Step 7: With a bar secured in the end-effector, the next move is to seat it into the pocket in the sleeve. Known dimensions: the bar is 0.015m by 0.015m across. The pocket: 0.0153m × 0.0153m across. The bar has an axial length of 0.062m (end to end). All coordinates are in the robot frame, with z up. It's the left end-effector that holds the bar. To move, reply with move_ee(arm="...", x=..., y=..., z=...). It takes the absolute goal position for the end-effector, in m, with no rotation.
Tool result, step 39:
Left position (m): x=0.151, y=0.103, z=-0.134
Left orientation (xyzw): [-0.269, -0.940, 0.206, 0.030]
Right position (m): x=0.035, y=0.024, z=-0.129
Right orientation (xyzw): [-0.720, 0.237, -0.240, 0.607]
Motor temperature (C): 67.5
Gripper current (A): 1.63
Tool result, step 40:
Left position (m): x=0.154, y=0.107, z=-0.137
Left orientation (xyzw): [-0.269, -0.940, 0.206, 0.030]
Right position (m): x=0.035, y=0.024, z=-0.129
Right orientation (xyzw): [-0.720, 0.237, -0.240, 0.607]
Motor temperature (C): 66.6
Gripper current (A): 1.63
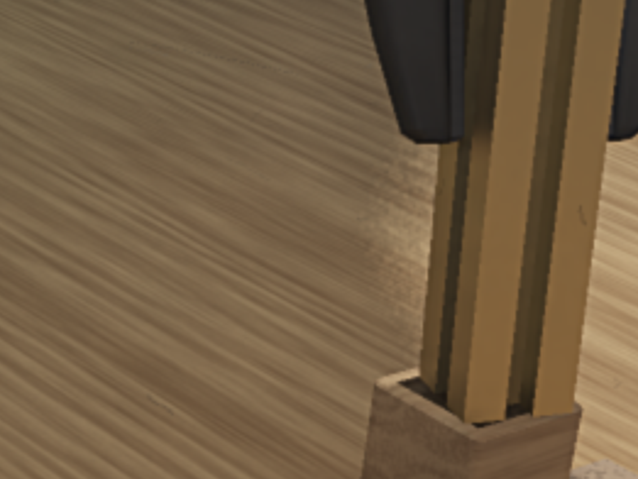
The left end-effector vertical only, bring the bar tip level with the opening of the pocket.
move_ee(arm="left", x=0.154, y=0.107, z=-0.138)

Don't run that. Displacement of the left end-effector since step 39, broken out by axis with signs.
x=0.003, y=0.004, z=-0.003

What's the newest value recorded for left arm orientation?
[-0.269, -0.940, 0.206, 0.030]

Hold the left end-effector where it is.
move_ee(arm="left", x=0.154, y=0.107, z=-0.137)
